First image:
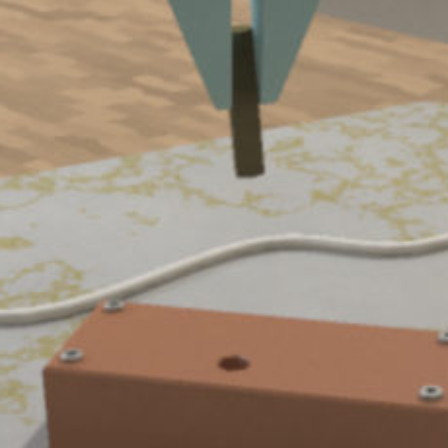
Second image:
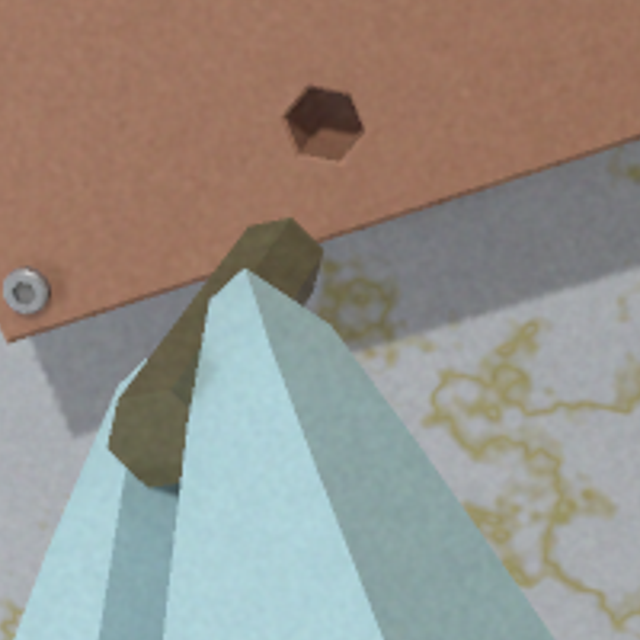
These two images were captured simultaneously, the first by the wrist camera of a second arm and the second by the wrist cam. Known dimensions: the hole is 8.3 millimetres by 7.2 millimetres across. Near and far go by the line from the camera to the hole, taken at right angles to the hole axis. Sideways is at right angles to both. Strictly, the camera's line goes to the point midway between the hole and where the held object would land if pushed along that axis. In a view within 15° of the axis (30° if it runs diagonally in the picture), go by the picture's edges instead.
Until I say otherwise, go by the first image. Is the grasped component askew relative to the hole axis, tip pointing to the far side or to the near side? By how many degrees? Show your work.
If it were straight, the grasped component would be seen about 71° from end-on
It's seen about 73° from end-on
Its rear end leans 73 - 71 = 2° to the far side, so its tip points to the near side
Answer: near side, 2°
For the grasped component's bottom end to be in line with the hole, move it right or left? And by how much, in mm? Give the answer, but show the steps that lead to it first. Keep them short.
Tip at x=249, y=173, hole at x=233, y=363
Gap along the axis ≈ 45.8 mm
Pushed straight in, it lands at x=252, y=363
Its miss has a component of 19.2 px right
Scale that way ≈ 4.32 px/mm
Offset = 19.2 / 4.32 = 4.4 mm
Answer: left, 4.4 mm
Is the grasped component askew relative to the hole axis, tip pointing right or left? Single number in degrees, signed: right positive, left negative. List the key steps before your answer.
Tip at x=249, y=173
30 mm back along its center line: x=237, y=34
If it were straight, that would be at x=247, y=34
The difference has a component of 10.2 px left
At about 4.83 px/mm, that's 10.2 / 4.83 = 2.1 mm
Its rear end leans asin(2.1 / 30) = 4° that way, so its tip points right
Answer: +4
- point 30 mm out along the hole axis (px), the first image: x=230, y=242
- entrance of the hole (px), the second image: x=324, y=125
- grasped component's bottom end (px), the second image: x=280, y=258
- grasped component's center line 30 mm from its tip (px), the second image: x=164, y=431
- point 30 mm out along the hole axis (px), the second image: x=271, y=221
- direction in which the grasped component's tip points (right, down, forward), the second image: [0.29, -0.30, 0.91]
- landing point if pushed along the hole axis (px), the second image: x=360, y=103
